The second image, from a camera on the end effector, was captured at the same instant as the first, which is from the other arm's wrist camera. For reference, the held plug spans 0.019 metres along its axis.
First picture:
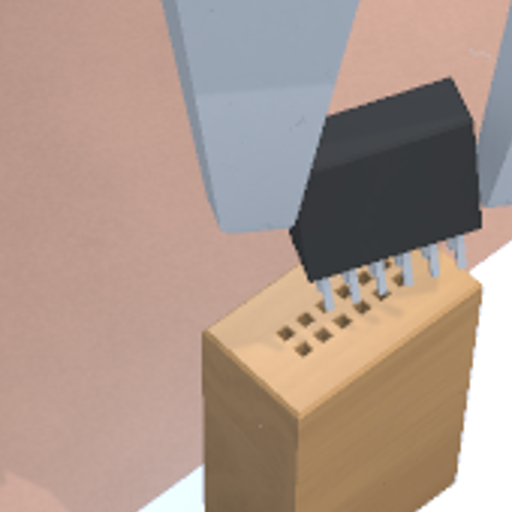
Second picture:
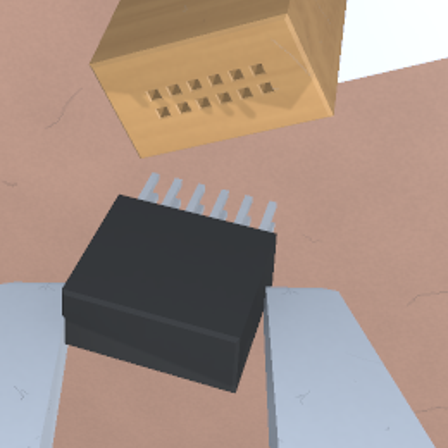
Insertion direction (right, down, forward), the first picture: [0.05, 0.48, 0.87]
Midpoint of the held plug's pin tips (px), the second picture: (212, 200)
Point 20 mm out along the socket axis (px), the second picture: (168, 230)
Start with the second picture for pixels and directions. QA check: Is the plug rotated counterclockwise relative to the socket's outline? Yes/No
No
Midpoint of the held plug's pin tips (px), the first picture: (391, 277)
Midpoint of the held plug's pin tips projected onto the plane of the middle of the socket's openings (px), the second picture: (229, 134)
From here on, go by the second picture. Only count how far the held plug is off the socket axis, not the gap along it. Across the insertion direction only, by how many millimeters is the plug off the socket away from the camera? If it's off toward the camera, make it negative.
+5.0 mm
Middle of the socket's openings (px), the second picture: (209, 92)
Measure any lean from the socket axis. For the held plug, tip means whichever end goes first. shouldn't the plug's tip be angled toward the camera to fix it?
yes
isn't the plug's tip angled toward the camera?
no
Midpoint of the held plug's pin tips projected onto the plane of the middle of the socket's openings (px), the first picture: (385, 344)
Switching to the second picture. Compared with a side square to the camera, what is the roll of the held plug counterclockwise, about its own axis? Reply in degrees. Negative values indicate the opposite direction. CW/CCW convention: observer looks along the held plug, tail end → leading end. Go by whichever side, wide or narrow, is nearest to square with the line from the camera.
17.0
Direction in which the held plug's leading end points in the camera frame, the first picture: [0.19, 0.53, 0.83]
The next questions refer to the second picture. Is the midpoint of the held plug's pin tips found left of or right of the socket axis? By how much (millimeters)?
3.4 mm right
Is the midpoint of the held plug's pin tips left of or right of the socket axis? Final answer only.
Right
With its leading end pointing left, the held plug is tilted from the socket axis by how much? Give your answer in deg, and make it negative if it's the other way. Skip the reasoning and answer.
-7.6
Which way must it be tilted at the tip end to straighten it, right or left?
left
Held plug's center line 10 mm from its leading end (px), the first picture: (381, 201)
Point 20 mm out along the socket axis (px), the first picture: (352, 166)
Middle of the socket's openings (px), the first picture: (343, 306)
